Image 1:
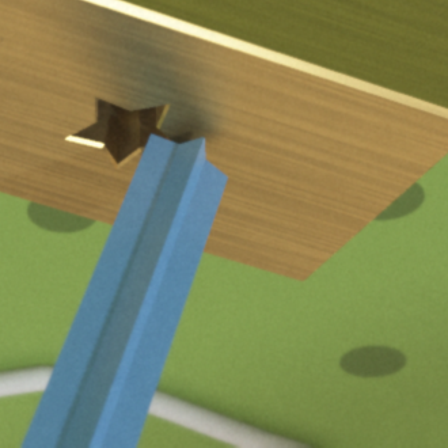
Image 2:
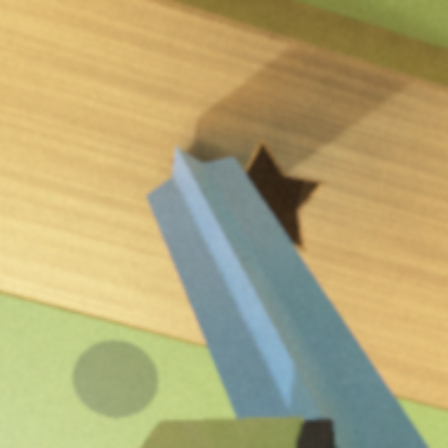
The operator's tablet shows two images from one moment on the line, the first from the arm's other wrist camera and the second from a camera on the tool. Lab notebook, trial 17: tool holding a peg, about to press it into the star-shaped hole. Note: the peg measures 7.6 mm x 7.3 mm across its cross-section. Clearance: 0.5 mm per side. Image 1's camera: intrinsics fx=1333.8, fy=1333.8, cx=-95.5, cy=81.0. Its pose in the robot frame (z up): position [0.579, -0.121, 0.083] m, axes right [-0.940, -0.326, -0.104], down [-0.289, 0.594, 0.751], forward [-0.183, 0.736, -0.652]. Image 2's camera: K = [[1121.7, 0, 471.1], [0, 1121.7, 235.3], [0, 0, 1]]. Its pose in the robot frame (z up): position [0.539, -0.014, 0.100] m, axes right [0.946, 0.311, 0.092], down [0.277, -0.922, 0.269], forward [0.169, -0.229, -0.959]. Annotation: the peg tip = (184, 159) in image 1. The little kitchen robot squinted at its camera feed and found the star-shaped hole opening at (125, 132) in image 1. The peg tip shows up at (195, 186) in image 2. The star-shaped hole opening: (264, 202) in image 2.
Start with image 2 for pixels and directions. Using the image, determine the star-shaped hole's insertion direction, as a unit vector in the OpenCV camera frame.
[-0.09, -0.27, 0.96]
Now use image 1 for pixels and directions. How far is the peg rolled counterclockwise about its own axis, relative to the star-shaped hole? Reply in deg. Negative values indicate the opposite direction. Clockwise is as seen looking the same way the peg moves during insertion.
19.6
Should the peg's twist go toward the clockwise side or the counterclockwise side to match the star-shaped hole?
clockwise
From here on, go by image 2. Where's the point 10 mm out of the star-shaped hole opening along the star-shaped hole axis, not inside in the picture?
(253, 234)
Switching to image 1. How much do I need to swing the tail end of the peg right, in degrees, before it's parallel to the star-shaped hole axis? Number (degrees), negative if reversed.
15.8
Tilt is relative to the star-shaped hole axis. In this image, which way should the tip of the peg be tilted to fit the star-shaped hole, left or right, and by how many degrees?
Left, 15.8 degrees
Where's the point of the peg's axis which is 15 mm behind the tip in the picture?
(138, 280)
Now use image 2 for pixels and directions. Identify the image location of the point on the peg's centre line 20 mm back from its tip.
(247, 284)
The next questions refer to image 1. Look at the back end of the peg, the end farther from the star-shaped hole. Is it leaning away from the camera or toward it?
Toward it
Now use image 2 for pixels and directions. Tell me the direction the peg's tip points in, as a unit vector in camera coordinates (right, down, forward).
[-0.38, -0.36, 0.85]
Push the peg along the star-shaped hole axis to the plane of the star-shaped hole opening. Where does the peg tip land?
(196, 183)
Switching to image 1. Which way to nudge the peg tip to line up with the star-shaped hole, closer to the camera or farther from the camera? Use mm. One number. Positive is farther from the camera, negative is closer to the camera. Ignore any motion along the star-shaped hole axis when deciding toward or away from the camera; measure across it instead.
-2.6
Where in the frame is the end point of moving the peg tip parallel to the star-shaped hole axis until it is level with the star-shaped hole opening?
(184, 150)
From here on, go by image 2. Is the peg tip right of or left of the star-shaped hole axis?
left
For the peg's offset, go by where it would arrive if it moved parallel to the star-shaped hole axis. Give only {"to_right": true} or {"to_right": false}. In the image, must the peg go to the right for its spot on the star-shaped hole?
{"to_right": true}
